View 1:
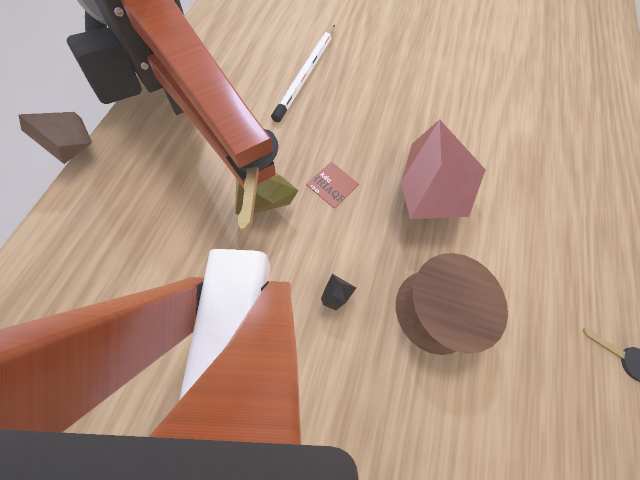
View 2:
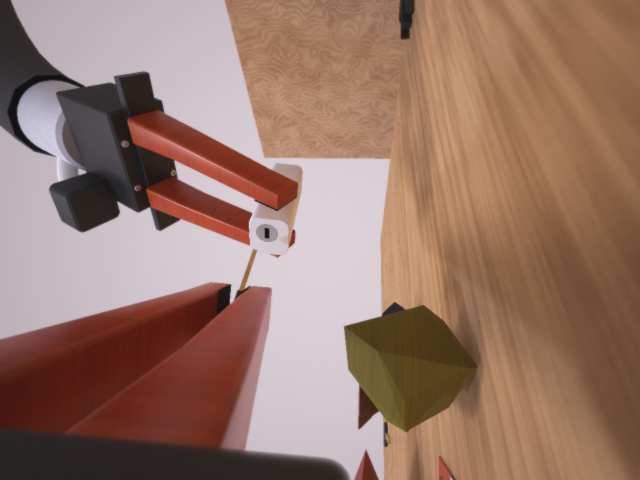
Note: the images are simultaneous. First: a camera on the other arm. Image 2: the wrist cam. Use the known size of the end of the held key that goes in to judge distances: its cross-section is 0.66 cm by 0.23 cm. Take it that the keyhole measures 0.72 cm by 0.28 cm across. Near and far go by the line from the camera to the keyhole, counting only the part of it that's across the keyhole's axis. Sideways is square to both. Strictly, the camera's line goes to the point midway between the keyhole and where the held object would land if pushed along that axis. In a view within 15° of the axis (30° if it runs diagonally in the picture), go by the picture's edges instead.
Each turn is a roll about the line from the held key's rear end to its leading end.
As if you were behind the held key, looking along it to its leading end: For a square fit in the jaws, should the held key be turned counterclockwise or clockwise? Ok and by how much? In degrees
Counterclockwise, 18°

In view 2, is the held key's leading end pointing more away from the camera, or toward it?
Away
